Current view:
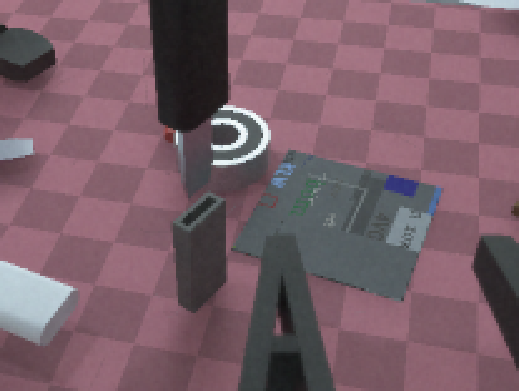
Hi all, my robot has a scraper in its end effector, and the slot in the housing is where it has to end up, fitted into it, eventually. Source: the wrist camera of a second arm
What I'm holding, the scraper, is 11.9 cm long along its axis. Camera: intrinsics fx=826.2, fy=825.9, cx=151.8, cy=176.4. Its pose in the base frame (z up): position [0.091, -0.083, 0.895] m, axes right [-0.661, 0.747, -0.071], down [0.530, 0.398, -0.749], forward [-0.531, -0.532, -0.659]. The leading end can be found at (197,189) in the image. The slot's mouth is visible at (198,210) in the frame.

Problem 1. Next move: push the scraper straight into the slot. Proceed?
Yes. It's lined up and straight, so slide it straight in.
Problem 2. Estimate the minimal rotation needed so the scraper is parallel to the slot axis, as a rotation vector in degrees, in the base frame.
[0, 0, 0]
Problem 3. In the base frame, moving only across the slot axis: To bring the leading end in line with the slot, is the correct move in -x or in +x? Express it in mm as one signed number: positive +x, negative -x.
0
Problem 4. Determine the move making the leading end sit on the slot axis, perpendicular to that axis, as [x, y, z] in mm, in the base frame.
[0.0, 0.0, 0.0]
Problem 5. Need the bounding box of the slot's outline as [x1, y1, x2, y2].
[179, 195, 217, 226]
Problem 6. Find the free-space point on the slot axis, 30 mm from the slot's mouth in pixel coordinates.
(195,142)
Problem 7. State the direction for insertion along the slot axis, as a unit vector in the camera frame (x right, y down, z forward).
[0.07, 0.75, 0.66]
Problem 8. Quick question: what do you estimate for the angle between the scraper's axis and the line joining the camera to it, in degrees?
48°
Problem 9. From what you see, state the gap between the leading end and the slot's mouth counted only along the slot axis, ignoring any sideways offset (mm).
10 mm
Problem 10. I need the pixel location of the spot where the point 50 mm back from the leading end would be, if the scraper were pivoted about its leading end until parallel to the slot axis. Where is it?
(191,63)
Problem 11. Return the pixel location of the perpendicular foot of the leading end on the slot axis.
(197,189)
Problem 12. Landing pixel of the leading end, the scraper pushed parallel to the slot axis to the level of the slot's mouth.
(198,210)
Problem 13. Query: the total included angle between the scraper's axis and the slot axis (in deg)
0°
